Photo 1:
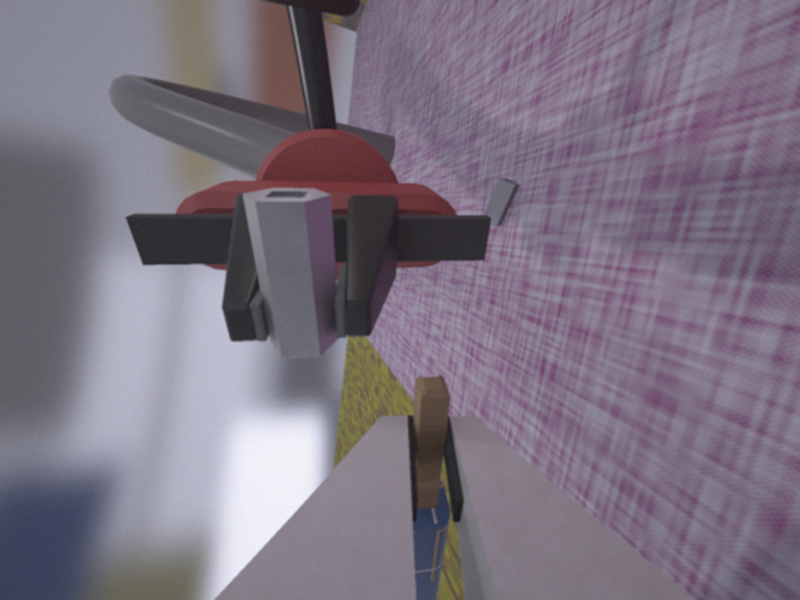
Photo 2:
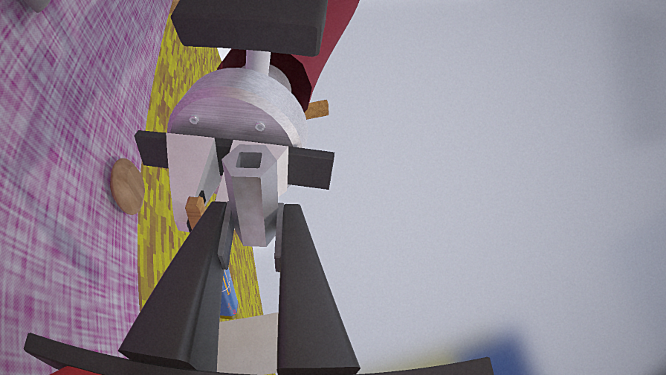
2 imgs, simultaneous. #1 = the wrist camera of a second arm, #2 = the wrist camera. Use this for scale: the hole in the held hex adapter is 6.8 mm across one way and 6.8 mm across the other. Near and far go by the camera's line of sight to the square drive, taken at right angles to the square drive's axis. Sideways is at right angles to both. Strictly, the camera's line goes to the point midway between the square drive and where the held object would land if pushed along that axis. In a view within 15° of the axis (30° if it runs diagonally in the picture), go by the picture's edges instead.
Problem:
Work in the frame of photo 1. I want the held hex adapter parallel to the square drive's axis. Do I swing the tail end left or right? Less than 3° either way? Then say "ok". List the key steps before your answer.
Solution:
Leading end at (305, 340)
30 mm back along its center line: (289, 208)
If it were straight, that would be at (286, 208)
The difference has a component of 2.8 px right
At about 5.49 px/mm, that's 2.8 / 5.49 = 0.5 mm
Its tail end leans asin(0.5 / 30) = 1° that way, so its leading end points left
Answer: ok
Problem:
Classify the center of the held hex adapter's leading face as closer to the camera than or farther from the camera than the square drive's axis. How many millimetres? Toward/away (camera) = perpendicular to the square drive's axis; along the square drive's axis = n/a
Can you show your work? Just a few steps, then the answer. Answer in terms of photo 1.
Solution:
Photo 1: leading end at (305, 340), square drive at (432, 382)
Photo 2: leading end at (256, 231), square drive at (193, 200)
Let g be the gap along the axis, d the offset away from photo 1's camera, and s the offset to the right in photo 1
s ≈ -27.1 mm
In photo 1 it looks 6.2 mm out along the axis: 0.74 g + 0.65 d + 0.18 s = 6.2
In photo 2 it looks -16.1 mm out along the axis: 0.7 g - 0.65 d + 0.3 s = -16.1
Solving: g = 2.2 mm, d = 14.6 mm
Answer: farther, 14.6 mm
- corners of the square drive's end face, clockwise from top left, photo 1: (418, 375), (442, 373), (448, 390), (422, 392)
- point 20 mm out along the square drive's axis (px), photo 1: (440, 296)
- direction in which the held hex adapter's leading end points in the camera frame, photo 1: [-0.03, 0.88, 0.47]
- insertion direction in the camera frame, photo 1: [-0.02, 0.88, 0.47]
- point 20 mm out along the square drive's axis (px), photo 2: (183, 161)
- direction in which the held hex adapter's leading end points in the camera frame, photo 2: [-0.10, 0.70, 0.71]
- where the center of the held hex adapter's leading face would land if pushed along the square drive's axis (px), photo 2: (257, 234)
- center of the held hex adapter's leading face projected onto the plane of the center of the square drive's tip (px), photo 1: (306, 347)
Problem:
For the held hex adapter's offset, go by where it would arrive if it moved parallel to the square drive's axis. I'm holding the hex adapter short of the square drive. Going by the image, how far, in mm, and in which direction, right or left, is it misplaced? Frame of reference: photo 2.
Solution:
21.1 mm, right
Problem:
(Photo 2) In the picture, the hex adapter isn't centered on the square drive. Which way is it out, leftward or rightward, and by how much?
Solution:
Rightward, 21.1 mm
